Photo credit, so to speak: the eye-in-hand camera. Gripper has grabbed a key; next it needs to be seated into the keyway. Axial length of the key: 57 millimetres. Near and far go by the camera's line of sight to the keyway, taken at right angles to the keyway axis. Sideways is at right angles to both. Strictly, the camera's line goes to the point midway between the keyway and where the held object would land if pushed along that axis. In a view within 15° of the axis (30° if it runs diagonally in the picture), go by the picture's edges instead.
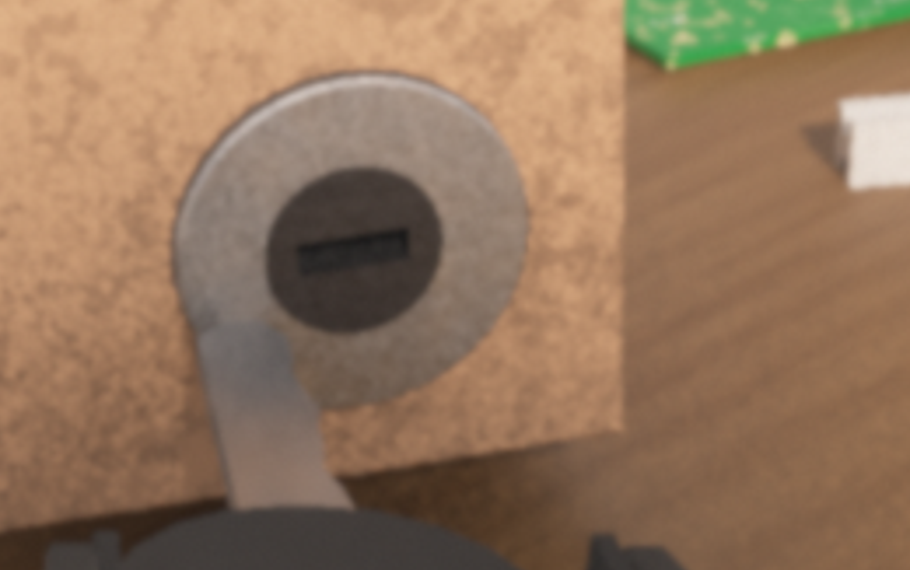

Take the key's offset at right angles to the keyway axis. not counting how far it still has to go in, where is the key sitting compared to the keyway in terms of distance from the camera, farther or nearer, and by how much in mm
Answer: farther, 1.7 mm
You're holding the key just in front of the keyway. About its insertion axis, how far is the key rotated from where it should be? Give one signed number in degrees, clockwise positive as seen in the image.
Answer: +9°
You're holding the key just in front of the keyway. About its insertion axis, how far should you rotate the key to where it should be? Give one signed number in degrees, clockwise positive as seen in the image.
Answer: -9°
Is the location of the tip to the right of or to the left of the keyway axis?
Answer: Left
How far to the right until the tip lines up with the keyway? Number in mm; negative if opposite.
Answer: 10.2
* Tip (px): (243, 331)
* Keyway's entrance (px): (353, 251)
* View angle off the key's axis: 27°
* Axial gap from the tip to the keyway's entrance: 0.2 mm
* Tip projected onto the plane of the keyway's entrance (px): (242, 330)
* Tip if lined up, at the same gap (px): (354, 252)
